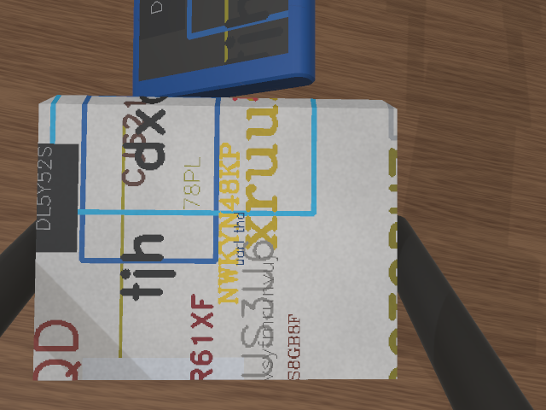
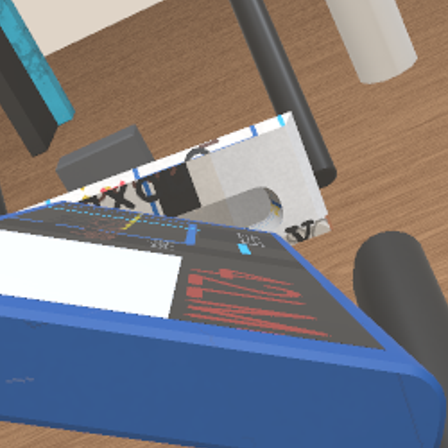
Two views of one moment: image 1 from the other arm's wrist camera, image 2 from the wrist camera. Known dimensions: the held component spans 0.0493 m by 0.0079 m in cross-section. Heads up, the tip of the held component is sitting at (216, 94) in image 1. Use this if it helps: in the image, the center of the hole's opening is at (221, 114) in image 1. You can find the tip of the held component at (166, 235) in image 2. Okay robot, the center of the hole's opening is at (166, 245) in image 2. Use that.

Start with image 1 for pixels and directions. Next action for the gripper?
Twist the held component 28.9 deg anticlockwise, as seen from its rear end. Shift the held component 1.2 mm to the right and 2.0 mm further from the camera. Then slide it straight in.
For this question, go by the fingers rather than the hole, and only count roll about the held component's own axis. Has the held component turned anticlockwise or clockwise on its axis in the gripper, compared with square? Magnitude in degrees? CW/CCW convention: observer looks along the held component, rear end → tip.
Clockwise, 8.2 deg
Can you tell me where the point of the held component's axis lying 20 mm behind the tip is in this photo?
(216, 11)
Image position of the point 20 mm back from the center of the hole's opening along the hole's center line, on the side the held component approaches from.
(222, 32)
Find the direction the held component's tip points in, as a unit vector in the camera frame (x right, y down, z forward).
[0.00, 1.00, -0.04]
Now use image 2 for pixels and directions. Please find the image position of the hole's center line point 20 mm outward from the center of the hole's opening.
(161, 253)
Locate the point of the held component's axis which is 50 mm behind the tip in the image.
(153, 260)
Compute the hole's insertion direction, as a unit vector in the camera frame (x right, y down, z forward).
[-0.04, -0.05, 1.00]
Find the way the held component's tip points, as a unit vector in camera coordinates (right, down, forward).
[-0.05, -0.05, 1.00]
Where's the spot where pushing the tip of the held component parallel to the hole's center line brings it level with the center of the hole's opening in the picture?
(167, 234)
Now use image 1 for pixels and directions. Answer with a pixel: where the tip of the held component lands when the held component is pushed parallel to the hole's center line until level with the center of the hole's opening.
(215, 112)
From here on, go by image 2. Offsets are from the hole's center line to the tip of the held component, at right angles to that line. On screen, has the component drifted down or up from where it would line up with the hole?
Up
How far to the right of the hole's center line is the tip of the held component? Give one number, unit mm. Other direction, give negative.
0.2
